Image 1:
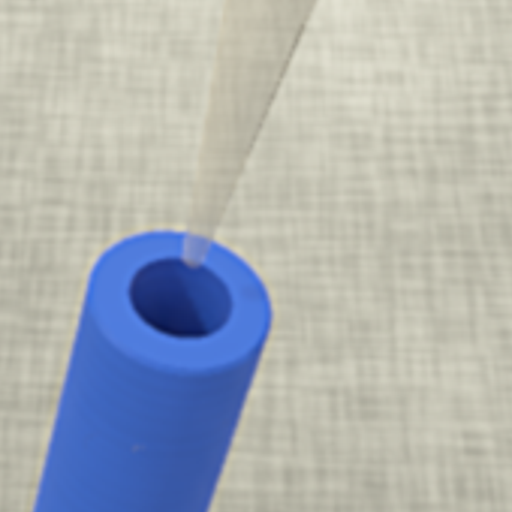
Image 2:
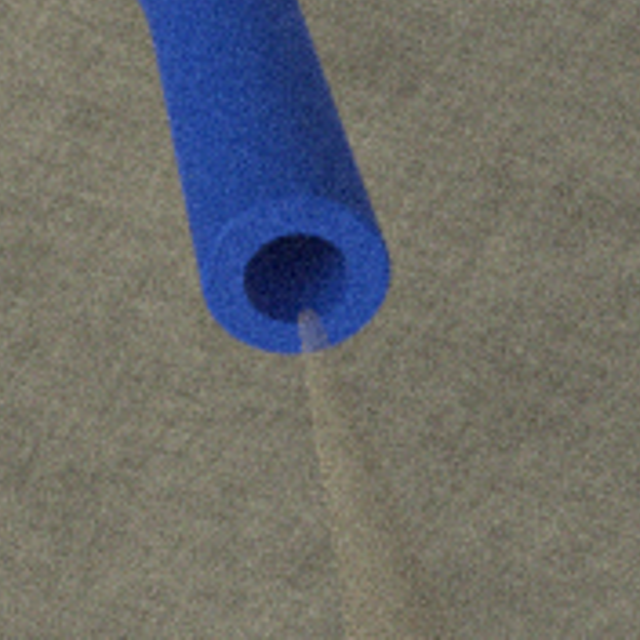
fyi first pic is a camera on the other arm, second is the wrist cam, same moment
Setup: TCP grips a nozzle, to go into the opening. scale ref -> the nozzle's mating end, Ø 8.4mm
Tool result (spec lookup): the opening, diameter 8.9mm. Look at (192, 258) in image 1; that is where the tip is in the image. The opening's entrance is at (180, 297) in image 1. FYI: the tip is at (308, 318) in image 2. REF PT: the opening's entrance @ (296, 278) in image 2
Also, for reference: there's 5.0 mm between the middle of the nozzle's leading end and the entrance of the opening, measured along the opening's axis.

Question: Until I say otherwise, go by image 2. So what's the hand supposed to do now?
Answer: It's lined up and straight, so slide it straight in.
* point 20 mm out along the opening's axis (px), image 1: (228, 131)
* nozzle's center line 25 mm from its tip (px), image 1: (257, 38)
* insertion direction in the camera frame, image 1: [-0.13, 0.70, 0.70]
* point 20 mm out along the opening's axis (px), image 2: (346, 456)
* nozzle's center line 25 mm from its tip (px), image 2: (379, 565)
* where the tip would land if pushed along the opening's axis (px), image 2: (297, 278)
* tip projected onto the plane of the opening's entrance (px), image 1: (181, 298)
